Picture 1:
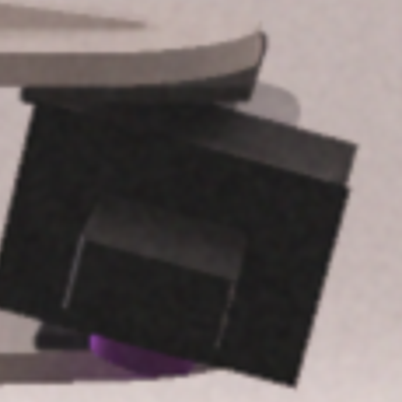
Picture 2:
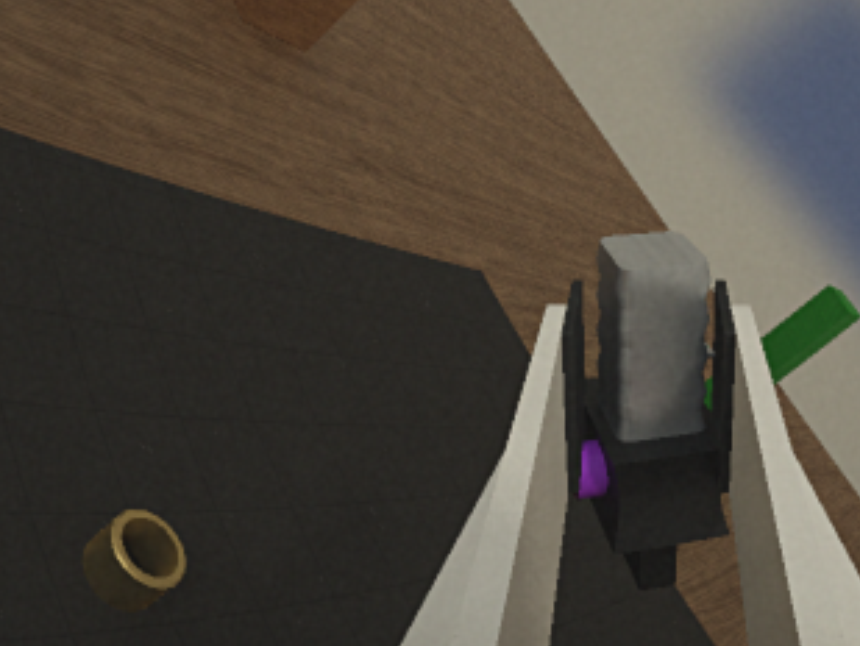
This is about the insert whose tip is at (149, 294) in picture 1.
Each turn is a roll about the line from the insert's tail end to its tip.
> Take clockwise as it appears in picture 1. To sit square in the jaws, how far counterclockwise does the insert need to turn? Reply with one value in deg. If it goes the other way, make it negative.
16.2
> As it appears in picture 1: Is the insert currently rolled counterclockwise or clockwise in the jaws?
clockwise
